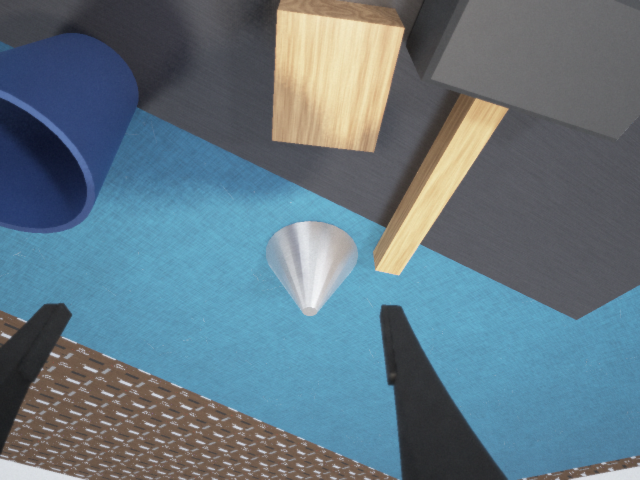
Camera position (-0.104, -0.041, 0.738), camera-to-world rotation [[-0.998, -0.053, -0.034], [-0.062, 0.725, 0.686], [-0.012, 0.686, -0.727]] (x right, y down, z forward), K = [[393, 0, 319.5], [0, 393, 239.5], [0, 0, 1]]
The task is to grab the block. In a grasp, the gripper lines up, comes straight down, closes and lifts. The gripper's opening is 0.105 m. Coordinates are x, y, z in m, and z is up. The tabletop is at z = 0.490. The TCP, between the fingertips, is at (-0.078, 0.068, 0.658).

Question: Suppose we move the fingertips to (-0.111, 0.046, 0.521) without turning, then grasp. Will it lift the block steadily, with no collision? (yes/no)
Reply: yes
